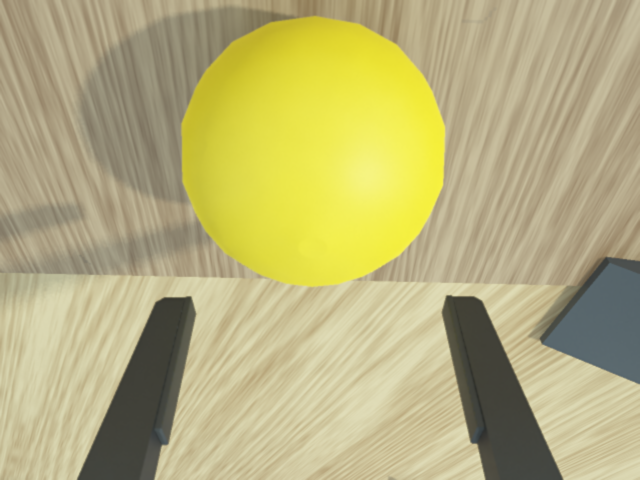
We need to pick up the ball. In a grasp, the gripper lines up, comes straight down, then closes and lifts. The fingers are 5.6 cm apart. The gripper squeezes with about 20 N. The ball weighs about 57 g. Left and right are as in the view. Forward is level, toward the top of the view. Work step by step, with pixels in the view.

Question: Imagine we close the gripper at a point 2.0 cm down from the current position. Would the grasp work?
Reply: Open fingertips: [208, 242] and [429, 241]
Their height above the table: 2.9 cm
Way in: clear.
The fingers overlap it by 1.7 cm from their tips.
They only catch its edge, so the first finger pushes it aside.
Answer: No
